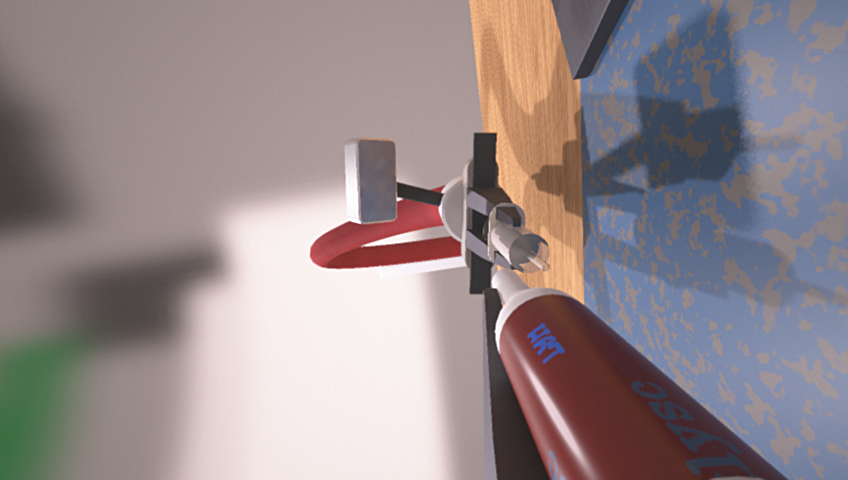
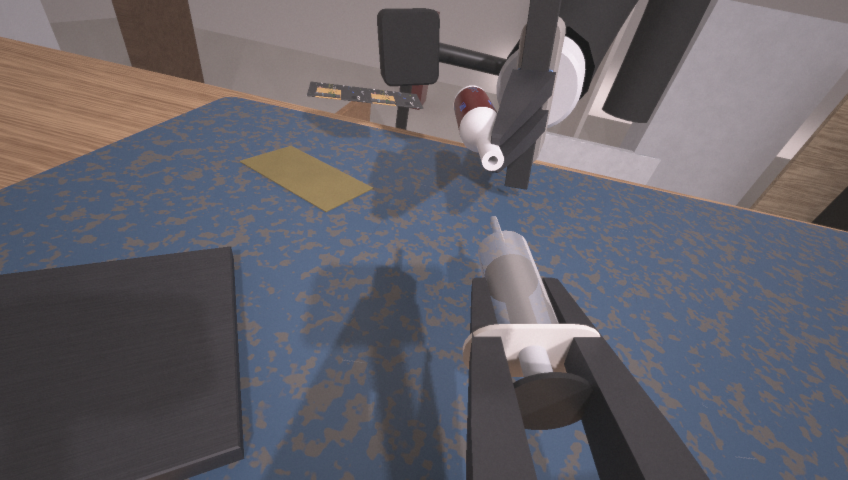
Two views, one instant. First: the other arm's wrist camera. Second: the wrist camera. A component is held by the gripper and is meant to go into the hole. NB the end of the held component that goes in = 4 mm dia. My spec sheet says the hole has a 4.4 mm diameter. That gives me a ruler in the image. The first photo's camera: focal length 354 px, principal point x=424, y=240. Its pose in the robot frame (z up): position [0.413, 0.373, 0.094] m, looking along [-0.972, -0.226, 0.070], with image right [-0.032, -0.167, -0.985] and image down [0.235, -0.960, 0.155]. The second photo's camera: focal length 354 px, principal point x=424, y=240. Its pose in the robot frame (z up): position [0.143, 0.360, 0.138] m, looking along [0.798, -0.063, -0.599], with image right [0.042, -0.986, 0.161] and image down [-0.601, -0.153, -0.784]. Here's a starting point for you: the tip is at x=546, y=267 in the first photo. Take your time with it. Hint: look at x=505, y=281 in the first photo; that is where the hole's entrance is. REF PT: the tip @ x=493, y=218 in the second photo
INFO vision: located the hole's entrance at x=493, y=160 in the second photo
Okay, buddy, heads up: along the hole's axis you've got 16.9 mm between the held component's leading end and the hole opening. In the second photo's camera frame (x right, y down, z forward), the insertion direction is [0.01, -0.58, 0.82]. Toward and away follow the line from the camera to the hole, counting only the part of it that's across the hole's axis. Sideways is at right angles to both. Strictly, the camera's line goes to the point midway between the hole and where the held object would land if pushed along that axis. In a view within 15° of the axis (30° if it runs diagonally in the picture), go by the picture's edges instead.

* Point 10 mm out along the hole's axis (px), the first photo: x=499, y=273
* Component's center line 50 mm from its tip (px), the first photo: x=515, y=242
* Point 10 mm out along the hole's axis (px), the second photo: x=496, y=169
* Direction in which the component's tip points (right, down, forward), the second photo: [0.01, -0.58, 0.82]
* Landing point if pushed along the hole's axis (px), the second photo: x=487, y=200
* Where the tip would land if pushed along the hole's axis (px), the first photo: x=562, y=280
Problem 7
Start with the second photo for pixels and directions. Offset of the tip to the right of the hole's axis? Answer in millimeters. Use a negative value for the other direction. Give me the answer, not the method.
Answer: -8
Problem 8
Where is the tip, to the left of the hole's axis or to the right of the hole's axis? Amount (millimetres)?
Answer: Left, 8 mm
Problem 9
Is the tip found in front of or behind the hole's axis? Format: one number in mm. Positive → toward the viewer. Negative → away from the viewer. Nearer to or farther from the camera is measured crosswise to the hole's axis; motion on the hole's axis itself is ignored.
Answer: -19
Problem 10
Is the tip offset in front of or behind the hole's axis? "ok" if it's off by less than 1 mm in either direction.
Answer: Behind
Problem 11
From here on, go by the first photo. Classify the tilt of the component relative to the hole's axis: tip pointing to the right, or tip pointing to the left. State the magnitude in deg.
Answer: 0°
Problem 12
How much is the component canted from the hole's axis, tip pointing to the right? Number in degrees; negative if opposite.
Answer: 0
